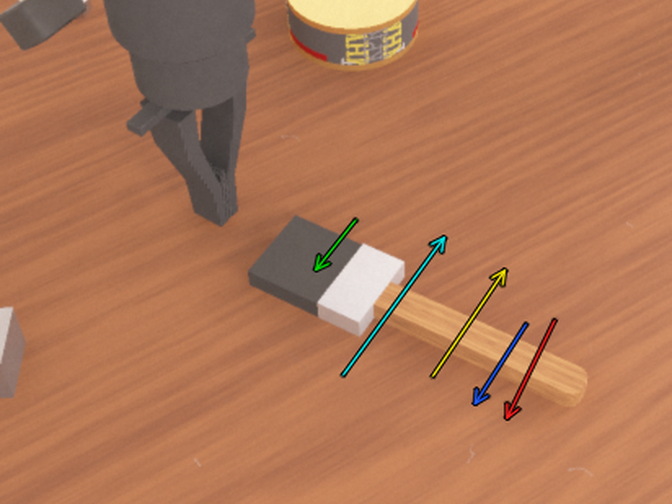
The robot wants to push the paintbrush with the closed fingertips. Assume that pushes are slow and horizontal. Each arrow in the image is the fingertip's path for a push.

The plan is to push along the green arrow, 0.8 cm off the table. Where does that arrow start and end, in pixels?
From (355, 220) to (315, 269)

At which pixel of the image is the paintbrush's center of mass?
(387, 301)

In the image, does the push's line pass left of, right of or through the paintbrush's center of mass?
Left of it

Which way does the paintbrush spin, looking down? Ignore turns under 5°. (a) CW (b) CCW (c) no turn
b
